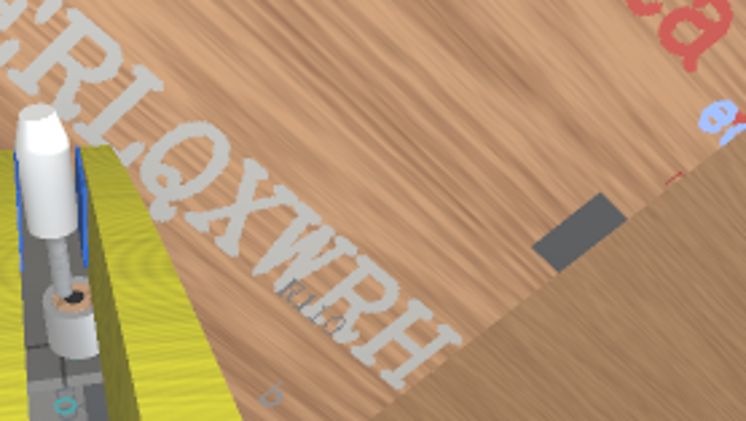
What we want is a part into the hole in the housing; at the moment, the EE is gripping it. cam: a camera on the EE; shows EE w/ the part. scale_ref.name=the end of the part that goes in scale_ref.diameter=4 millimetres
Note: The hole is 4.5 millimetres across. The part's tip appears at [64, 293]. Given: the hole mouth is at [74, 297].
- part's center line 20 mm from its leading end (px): [52, 215]
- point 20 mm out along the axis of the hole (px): [63, 219]
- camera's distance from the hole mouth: 22.8 cm
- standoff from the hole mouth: 1.4 mm
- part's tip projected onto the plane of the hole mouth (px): [64, 298]
